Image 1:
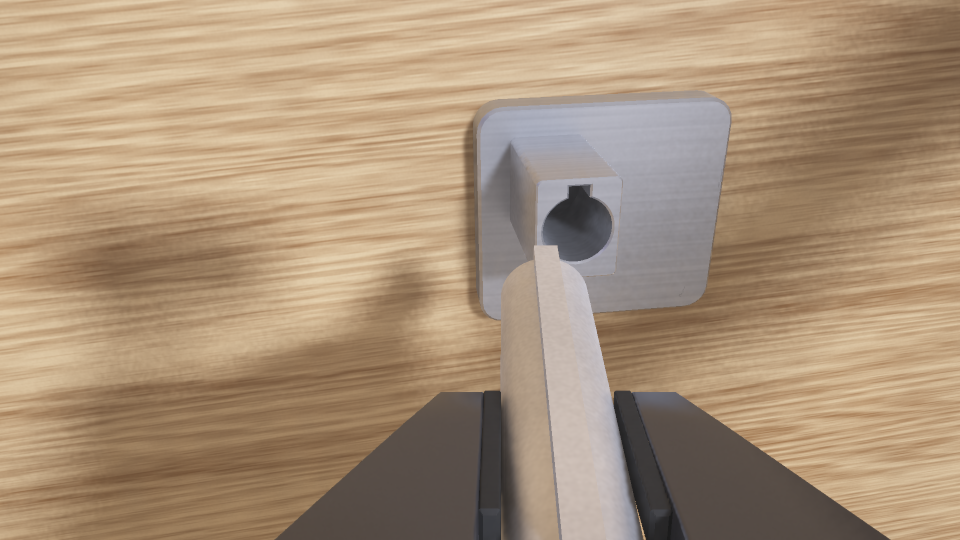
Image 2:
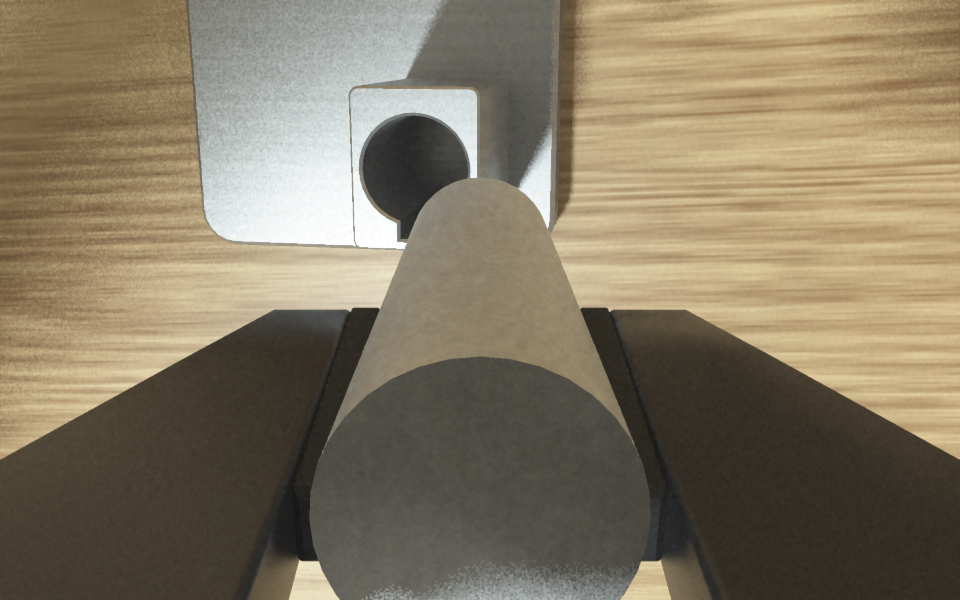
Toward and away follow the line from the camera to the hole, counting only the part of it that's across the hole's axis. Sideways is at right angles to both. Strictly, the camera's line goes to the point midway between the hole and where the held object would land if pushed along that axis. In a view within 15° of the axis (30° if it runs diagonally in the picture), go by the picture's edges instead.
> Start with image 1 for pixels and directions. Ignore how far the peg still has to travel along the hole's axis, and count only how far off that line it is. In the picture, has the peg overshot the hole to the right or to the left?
It has overshot to the left.

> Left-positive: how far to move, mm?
-13 mm

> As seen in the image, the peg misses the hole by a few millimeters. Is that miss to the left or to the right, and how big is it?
To the left, 13 mm

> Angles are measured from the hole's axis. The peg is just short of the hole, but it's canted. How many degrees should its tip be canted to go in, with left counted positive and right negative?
+8.2°

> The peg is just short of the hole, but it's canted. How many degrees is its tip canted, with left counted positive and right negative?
-8.2°

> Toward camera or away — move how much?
11 mm away from the camera.

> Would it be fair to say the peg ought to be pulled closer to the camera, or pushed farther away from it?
pushed
